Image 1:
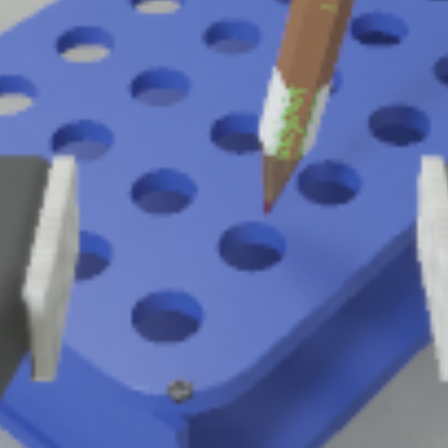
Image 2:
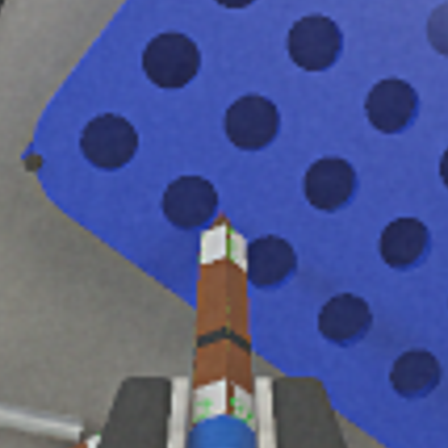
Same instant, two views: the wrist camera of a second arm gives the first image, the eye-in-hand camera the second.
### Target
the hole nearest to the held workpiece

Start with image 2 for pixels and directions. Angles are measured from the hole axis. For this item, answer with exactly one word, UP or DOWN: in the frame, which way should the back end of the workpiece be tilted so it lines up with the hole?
UP
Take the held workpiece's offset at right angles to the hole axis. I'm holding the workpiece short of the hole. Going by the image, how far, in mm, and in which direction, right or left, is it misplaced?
7.2 mm, right
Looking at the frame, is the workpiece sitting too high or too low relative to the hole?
Too low
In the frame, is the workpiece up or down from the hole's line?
It's down from the line in the frame.
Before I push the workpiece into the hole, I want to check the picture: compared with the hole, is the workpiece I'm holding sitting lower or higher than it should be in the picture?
lower
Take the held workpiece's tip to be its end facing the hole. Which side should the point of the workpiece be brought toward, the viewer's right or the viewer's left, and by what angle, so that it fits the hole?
The viewer's left, 5°
